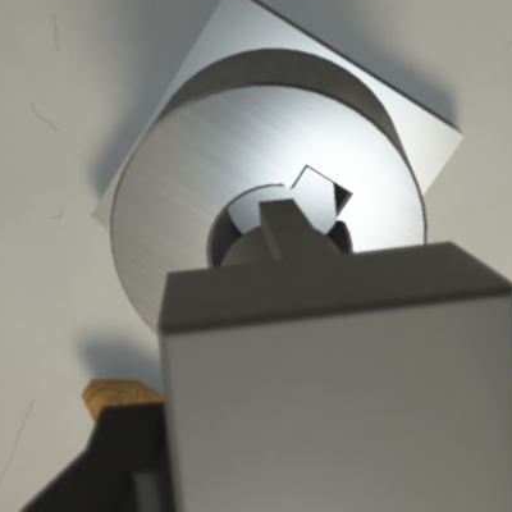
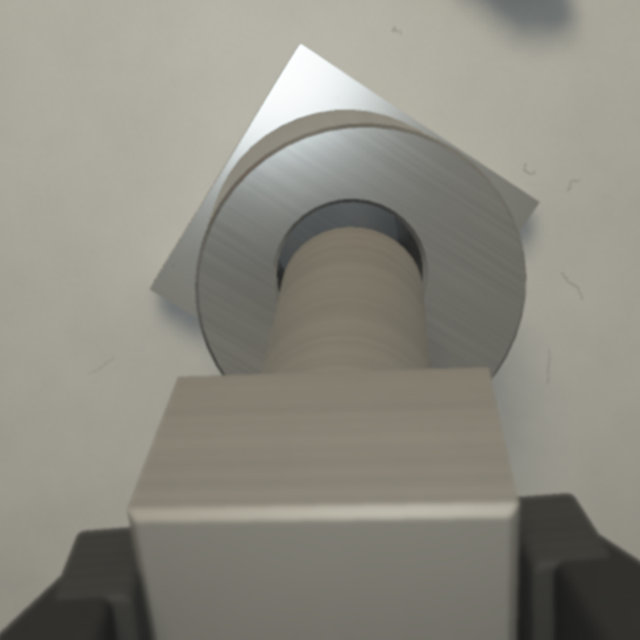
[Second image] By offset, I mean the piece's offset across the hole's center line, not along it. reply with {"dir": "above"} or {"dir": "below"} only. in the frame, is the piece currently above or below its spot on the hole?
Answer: {"dir": "above"}

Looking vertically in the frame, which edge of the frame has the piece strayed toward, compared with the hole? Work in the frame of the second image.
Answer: The top edge

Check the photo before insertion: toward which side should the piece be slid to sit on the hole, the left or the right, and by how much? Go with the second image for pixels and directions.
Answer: The right, 1.3 mm

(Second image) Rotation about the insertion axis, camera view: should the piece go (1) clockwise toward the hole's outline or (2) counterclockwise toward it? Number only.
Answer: 1

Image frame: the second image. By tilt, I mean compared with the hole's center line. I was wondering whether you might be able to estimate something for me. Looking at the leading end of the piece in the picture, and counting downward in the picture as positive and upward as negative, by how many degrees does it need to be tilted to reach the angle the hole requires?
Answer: +10°

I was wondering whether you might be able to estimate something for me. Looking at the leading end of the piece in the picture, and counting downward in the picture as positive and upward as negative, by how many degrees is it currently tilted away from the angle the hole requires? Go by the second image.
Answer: -10°

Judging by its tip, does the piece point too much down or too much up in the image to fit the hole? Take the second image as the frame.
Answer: up

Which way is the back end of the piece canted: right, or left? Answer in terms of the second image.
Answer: It's canted left.

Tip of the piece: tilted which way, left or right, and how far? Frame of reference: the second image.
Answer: 6° to the right
